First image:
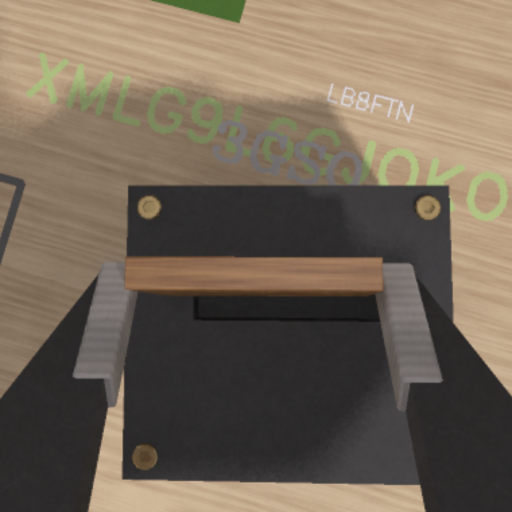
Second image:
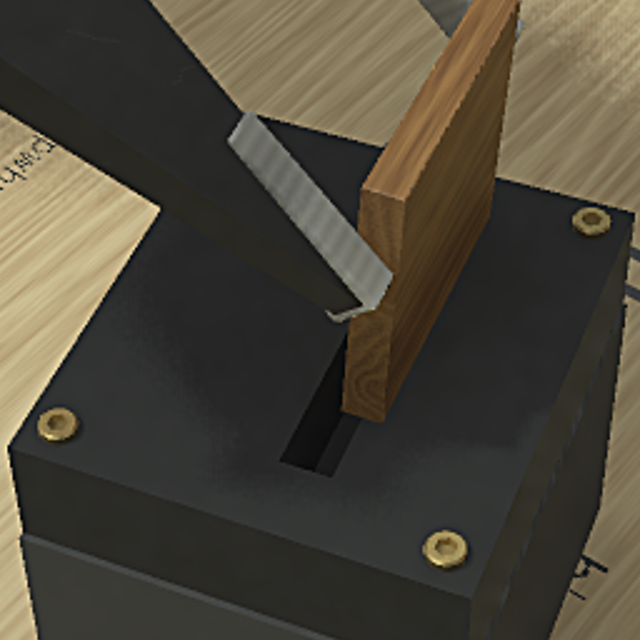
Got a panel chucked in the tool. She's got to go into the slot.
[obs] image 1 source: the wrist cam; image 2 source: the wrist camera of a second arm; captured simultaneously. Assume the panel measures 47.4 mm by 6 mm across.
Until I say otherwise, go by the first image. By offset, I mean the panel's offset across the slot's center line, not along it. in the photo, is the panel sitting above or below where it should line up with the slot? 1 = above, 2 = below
1
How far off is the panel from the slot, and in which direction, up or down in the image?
4.9 mm up
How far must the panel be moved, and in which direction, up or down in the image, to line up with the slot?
4.9 mm down
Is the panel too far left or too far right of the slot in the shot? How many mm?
Left, 7.9 mm
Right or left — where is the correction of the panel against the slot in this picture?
Right
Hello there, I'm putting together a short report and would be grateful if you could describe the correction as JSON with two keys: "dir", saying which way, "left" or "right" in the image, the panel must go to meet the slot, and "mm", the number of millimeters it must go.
{"dir": "right", "mm": 7.9}
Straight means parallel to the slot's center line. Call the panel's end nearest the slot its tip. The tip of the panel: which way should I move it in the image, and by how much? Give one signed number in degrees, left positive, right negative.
4°
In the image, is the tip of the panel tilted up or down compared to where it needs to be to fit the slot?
down
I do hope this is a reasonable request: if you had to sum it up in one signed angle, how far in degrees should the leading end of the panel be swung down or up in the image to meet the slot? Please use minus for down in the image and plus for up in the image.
+3°
